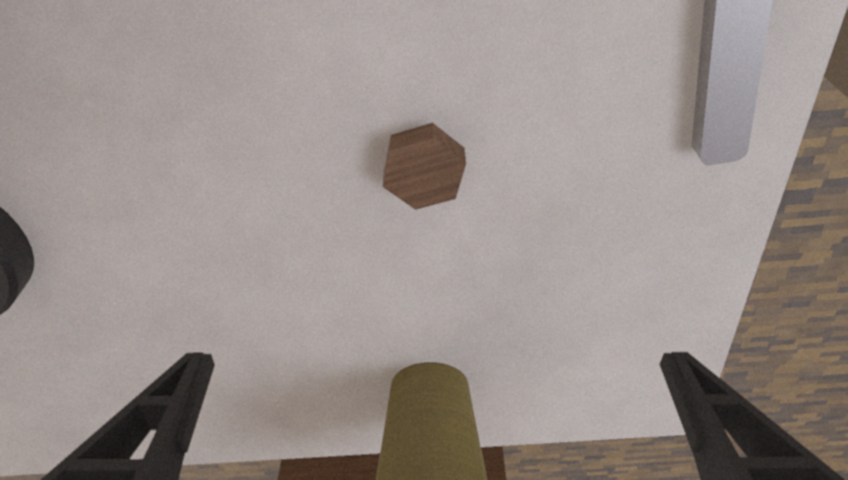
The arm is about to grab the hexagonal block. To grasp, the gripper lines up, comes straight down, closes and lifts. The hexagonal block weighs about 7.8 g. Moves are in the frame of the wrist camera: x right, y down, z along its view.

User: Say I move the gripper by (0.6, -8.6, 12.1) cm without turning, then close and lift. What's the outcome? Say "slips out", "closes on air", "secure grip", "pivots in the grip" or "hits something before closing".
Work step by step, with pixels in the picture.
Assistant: Open fingertips: (326, 100) and (565, 101)
Their height above the table: 0.2 cm
Way in: clear.
Between the pads: nothing. They close 0.9 cm to the side of it.
Answer: closes on air

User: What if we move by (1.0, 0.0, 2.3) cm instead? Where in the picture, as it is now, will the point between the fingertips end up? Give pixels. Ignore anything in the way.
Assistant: (475, 340)

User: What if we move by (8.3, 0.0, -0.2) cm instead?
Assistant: (812, 359)

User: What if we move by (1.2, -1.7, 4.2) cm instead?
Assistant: (475, 271)

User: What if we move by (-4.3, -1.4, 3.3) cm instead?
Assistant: (280, 285)

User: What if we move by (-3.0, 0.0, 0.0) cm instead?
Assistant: (303, 357)

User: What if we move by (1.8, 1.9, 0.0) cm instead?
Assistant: (519, 443)

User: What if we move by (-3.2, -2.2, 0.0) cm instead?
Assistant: (294, 261)
